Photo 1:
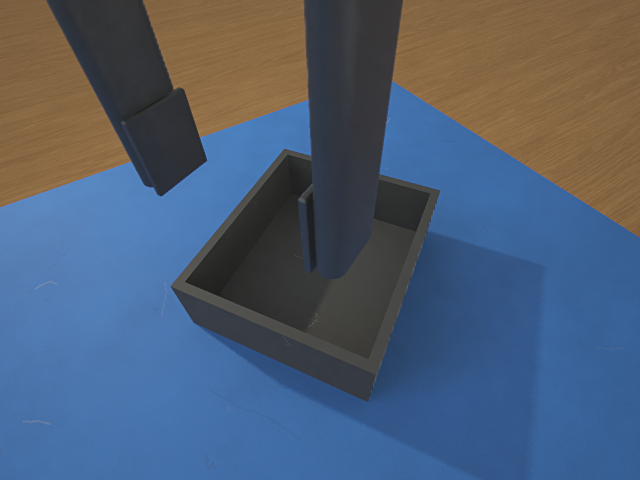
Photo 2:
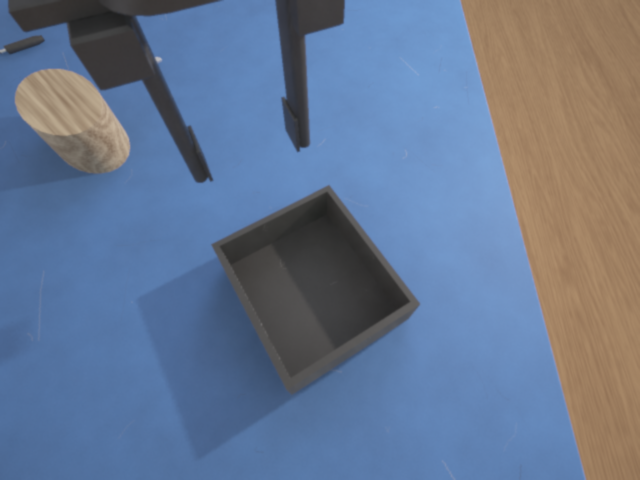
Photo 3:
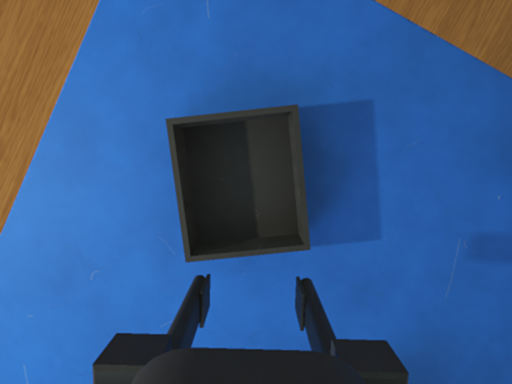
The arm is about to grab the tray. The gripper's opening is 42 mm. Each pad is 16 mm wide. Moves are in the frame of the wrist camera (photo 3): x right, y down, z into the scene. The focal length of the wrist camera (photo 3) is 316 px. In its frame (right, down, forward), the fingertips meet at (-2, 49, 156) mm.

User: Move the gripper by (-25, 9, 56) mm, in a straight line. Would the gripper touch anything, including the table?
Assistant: No
